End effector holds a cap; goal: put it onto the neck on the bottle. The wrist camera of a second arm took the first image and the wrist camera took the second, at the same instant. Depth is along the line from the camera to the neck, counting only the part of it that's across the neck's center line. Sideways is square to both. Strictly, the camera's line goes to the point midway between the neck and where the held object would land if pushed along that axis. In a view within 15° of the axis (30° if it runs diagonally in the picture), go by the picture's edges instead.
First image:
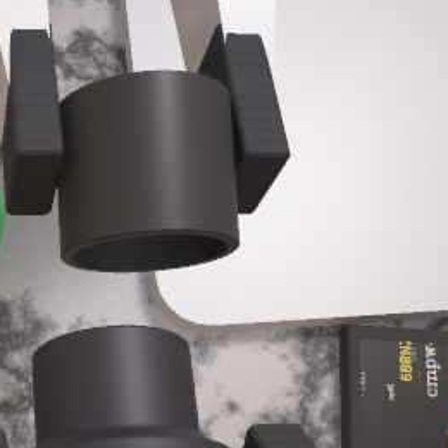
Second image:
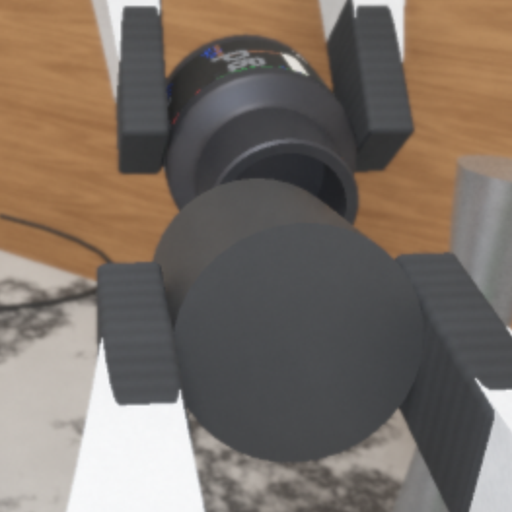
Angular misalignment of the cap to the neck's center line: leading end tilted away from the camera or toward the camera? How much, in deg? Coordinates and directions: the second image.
12° away
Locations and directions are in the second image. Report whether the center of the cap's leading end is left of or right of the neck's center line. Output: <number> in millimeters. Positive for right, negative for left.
-8
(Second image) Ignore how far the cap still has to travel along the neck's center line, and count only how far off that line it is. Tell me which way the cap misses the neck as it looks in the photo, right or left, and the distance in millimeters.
Left, 8 millimeters
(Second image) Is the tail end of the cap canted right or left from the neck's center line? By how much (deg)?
6° right
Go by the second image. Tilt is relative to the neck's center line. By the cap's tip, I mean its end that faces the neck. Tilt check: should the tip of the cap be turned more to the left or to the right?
right
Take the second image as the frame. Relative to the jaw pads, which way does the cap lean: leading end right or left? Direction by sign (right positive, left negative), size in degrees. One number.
0
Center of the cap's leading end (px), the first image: [148, 254]
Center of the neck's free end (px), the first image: [109, 353]
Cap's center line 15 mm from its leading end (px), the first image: [143, 169]
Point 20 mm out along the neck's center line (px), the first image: [100, 241]
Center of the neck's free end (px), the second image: [284, 210]
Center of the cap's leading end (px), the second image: [252, 278]
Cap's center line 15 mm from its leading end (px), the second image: [277, 314]
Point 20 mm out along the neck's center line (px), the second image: [314, 273]
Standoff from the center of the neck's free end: 18 mm
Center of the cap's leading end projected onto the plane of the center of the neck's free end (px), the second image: [231, 220]
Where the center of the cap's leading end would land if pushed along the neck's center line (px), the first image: [159, 356]
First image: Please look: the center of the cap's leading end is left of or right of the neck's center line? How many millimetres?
8 mm right
